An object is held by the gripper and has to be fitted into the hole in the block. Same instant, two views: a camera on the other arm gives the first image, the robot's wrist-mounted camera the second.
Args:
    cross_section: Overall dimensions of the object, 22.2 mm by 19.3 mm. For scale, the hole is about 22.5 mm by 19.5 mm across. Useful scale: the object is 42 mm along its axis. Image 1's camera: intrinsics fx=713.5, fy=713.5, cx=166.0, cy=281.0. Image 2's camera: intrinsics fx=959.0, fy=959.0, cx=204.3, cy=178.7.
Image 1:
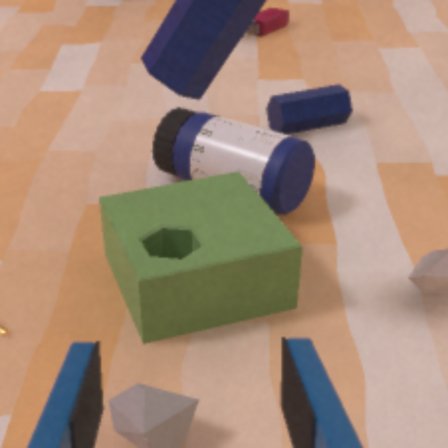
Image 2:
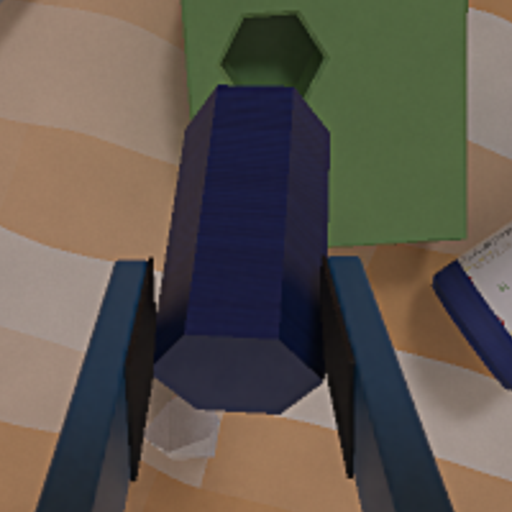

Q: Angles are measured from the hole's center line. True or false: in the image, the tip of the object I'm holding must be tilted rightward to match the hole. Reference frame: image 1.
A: True
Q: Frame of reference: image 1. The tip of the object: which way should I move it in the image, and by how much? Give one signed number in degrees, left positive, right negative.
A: -34°
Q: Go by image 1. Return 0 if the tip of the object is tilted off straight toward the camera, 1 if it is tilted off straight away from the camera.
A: 0
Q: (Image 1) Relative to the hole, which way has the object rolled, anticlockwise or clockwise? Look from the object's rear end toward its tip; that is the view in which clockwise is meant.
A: Clockwise
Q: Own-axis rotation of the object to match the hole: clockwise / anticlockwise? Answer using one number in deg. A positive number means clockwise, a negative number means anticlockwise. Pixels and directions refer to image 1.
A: -2
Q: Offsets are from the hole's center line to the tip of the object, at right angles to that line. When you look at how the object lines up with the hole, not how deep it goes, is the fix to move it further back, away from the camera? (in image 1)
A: Yes
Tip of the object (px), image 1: x=170, y=79
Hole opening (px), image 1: x=171, y=241
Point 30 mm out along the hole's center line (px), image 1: x=168, y=167
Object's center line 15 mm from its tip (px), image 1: x=197, y=37
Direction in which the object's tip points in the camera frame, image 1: [-0.53, 0.71, 0.47]
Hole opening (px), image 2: x=272, y=62
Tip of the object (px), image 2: x=257, y=130
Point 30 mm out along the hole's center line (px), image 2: x=279, y=87
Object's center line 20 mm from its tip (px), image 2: x=247, y=235
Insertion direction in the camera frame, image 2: [0.02, -0.27, 0.96]
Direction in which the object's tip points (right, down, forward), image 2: [0.10, -0.76, 0.64]
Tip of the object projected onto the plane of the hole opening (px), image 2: x=249, y=65
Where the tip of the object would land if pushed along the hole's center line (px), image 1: x=176, y=248
